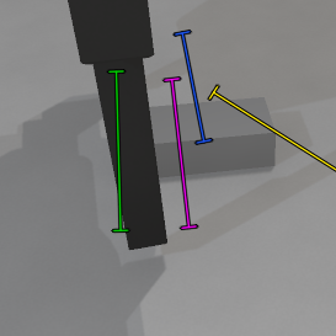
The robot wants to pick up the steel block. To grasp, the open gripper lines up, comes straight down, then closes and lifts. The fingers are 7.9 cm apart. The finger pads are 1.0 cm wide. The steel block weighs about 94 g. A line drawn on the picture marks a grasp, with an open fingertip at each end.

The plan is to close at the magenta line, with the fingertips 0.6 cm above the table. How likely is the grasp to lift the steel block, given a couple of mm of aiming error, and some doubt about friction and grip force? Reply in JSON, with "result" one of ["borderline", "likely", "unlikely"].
{"result": "likely"}
